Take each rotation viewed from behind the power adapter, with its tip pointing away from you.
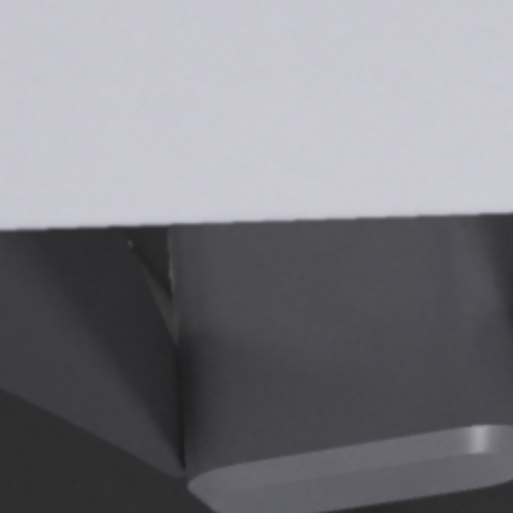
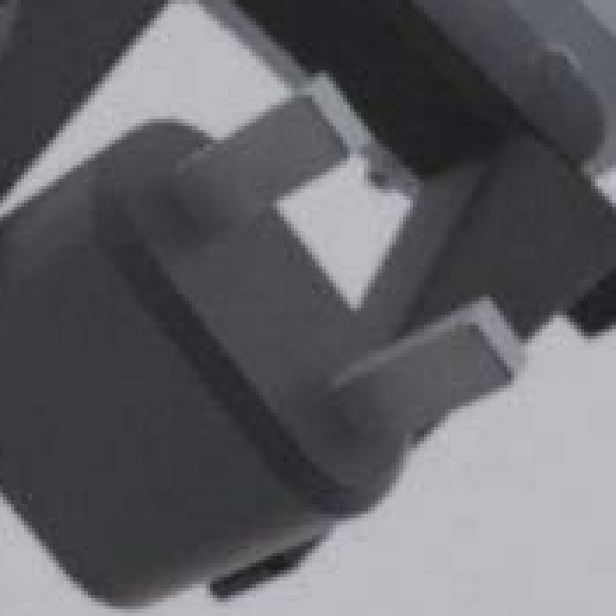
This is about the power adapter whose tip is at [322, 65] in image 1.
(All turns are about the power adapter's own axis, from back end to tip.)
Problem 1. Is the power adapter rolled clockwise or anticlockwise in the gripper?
Anticlockwise
